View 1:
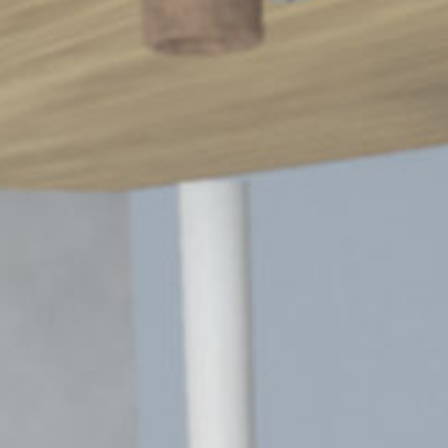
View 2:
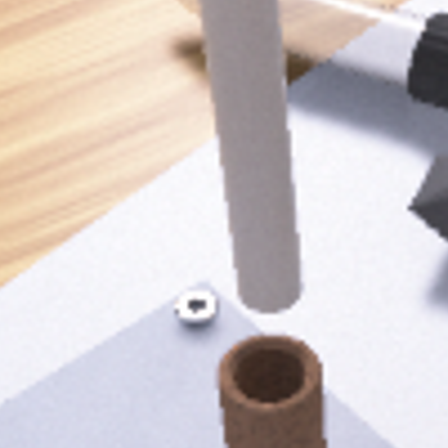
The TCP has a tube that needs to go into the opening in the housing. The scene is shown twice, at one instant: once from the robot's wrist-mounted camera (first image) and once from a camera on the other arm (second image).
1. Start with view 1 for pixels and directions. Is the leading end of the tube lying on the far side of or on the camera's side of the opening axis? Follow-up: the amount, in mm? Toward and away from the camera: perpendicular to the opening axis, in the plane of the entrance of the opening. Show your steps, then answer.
View 1: tip at [214, 182], opening at [203, 45]
View 2: tip at [270, 288], opening at [269, 370]
Let g be the gap along the axis, d the offset away from view 1's camera, and s the offset to the right in view 1
s ≈ 0.9 mm
In view 1 it looks 15.9 mm out along the axis: 0.98 g + 0.18 d = 15.9
In view 2 it looks 10.9 mm out along the axis: 0.65 g - 0.68 d - 0.33 s = 10.9
Solving: g = 16.4 mm, d = -0.8 mm
Answer: Camera's side, 0.8 mm
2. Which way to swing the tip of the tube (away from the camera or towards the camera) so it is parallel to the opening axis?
Away
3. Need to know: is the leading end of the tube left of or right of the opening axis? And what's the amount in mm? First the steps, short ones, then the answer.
Tip at [214, 182], opening at [203, 45]
Gap along the axis ≈ 16.3 mm
Pushed straight in, it lands at [210, 43]
Its miss has a component of 7.0 px right
Scale that way ≈ 8.11 px/mm
Offset = 7.0 / 8.11 = 0.9 mm
Answer: Right, 0.9 mm
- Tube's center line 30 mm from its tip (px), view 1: [221, 419]
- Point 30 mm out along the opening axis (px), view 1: [210, 293]
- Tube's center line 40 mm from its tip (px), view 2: [245, 59]
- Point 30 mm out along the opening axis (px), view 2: [255, 216]
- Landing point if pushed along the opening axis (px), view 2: [277, 368]
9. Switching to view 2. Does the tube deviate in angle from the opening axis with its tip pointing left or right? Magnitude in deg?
Right, 1 deg
